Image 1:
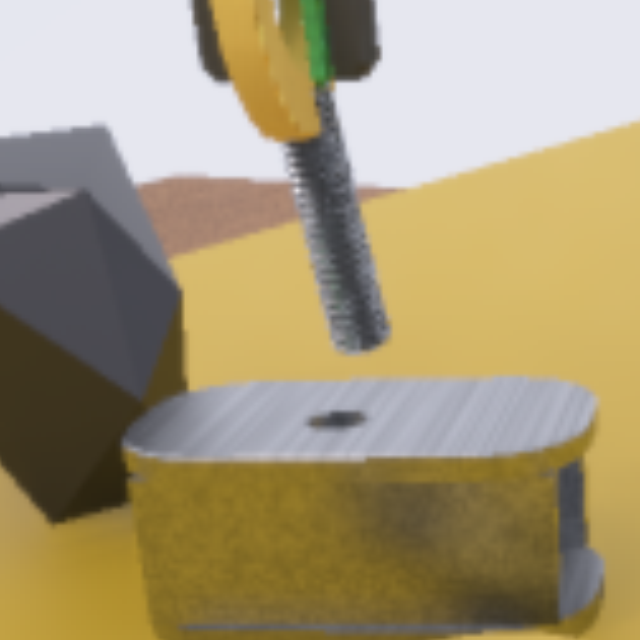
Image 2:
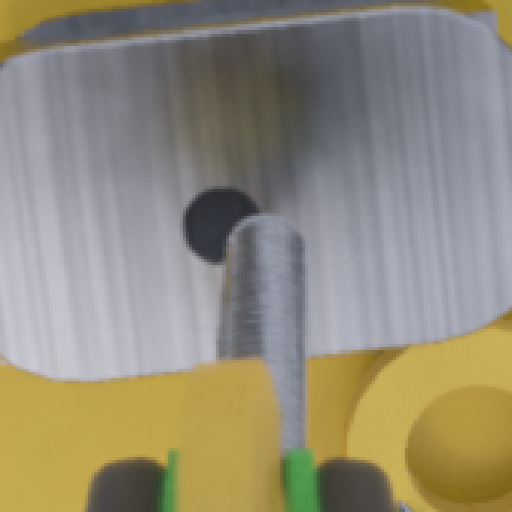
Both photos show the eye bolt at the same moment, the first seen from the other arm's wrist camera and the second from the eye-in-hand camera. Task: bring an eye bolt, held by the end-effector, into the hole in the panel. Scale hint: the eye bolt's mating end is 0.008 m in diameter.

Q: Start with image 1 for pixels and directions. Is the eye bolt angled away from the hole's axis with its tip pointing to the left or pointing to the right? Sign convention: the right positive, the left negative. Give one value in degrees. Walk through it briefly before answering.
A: Tip at (362, 340)
30 mm back along its center line: (306, 120)
If it were straight, that would be at (338, 101)
The difference has a component of 34.7 px to the left
At about 8.23 px/mm, that's 34.7 / 8.23 = 4.2 mm
Its back end leans asin(4.2 / 30) = 8° that way, so its tip points to the right
Answer: 8

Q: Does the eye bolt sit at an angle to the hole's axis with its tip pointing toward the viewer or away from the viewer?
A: away

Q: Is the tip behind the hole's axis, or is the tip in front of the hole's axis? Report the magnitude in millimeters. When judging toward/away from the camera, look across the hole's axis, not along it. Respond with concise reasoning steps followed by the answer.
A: Image 1: tip at (362, 340), hole at (337, 420)
Image 2: tip at (266, 248), hole at (222, 226)
Let g be the gap along the axis, d the offset away from image 1's camera, and s the offset to the right in image 1
s ≈ 4.4 mm
In image 1 it looks 9.9 mm out along the axis: 0.96 g + 0.28 d = 9.9
In image 2 it looks 2.0 mm out along the axis: 0.27 g - 0.88 d - 0.39 s = 2.0
Solving: g = 10.6 mm, d = -1.0 mm
Answer: in front, 1.0 mm
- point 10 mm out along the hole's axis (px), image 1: (329, 346)
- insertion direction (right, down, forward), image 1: [0.06, 0.90, 0.43]
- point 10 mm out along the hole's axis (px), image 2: (221, 255)
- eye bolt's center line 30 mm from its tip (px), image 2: (254, 453)
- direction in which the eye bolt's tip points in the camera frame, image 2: [0.05, -0.39, 0.92]
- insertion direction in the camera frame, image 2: [0.00, -0.14, 0.99]
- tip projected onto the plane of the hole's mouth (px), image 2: (265, 218)
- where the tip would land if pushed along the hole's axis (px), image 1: (370, 419)
